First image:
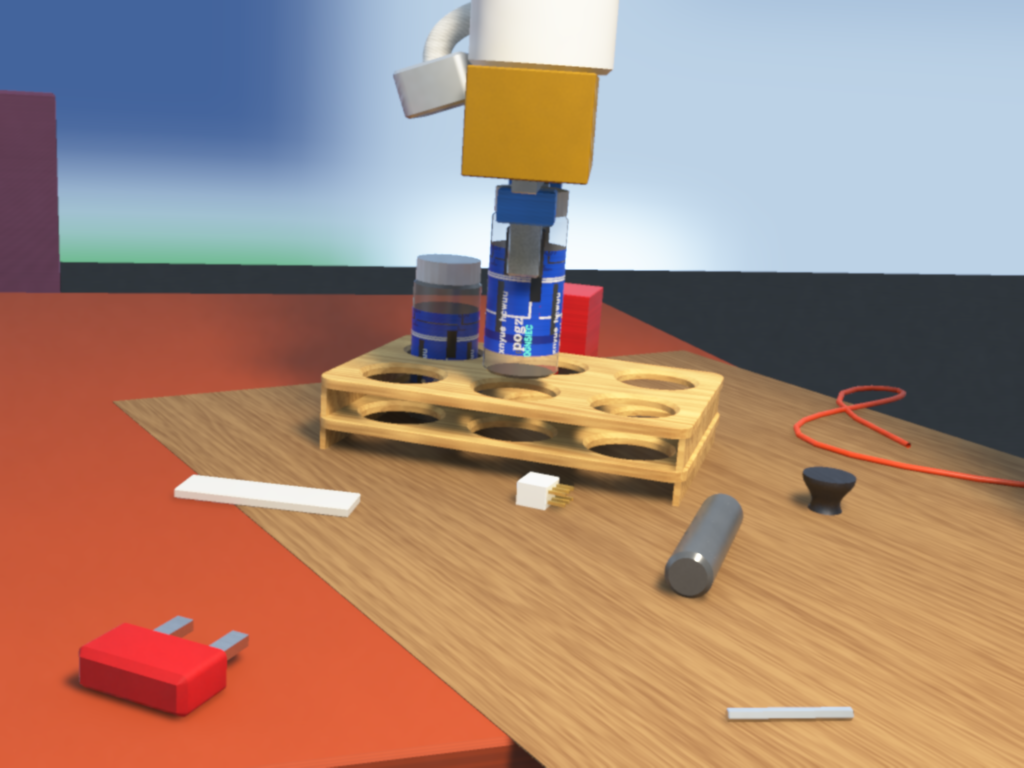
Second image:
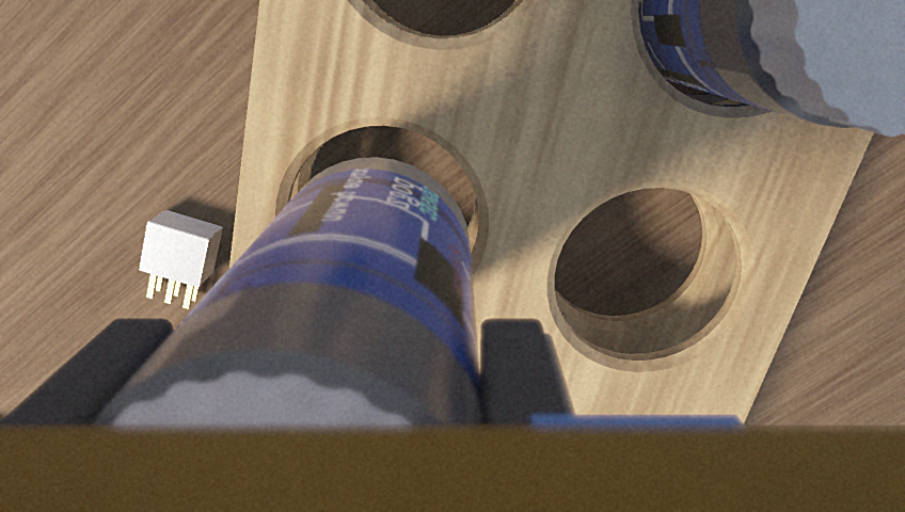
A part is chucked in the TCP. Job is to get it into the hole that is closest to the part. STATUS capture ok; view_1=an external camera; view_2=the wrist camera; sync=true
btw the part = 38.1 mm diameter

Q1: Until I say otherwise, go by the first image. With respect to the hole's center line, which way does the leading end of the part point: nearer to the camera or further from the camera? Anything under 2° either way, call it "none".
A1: none
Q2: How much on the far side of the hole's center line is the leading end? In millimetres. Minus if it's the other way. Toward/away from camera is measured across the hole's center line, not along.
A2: 0
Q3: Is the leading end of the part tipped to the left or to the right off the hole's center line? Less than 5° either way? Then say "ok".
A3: ok
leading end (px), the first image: [519, 370]
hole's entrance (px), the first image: [515, 388]
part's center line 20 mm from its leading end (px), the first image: [522, 332]
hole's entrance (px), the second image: [382, 225]
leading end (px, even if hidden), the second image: [377, 247]
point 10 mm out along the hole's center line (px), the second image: [377, 239]
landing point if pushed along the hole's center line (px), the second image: [382, 232]
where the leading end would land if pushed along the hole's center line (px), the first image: [518, 388]
